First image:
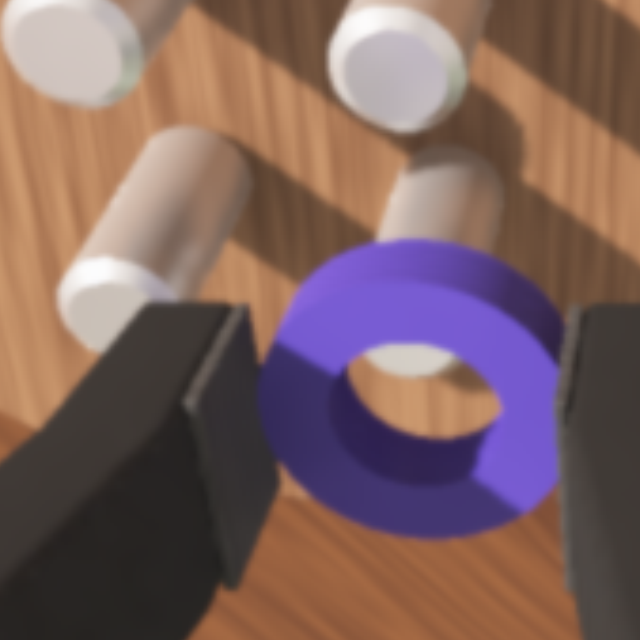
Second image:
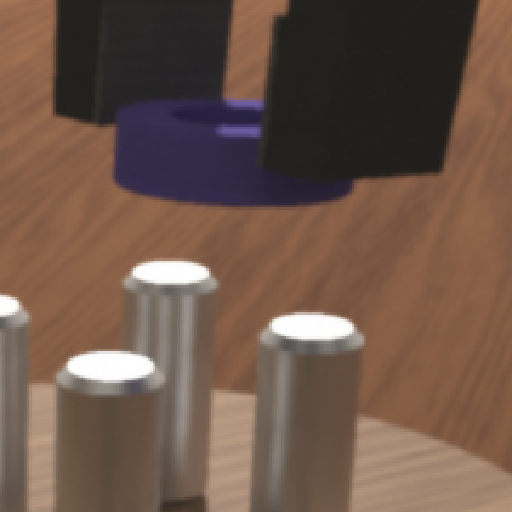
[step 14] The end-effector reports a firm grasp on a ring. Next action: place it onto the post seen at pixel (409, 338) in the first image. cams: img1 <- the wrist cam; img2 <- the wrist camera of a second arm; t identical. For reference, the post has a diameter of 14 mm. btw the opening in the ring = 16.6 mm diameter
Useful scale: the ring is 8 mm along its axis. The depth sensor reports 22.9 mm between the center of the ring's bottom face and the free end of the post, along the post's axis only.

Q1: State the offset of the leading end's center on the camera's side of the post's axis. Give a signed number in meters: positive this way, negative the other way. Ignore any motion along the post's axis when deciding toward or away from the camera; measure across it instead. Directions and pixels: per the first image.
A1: 0.014
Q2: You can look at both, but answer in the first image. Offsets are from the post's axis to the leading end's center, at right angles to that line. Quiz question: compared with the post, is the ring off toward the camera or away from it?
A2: Toward it
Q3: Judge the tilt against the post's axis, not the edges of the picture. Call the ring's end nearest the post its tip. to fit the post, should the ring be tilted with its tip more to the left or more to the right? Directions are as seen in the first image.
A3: left
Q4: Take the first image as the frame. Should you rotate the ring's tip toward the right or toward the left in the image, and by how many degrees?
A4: Toward the left, 2°
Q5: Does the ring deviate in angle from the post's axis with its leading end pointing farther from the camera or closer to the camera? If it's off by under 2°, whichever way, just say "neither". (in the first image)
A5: Farther
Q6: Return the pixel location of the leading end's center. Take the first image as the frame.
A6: (431, 369)
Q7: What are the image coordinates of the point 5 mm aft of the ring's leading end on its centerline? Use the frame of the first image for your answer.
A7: (422, 397)
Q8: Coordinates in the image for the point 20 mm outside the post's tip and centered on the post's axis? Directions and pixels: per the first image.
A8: (377, 448)
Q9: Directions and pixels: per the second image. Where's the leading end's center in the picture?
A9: (231, 185)
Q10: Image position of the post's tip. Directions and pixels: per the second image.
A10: (110, 366)
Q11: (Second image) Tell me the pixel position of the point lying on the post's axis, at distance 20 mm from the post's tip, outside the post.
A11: (114, 211)
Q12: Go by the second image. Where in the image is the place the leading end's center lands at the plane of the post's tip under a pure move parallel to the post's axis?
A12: (222, 362)
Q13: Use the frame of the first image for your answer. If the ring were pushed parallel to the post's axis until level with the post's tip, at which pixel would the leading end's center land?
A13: (463, 246)
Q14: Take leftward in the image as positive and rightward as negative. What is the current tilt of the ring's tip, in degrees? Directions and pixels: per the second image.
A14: 2°
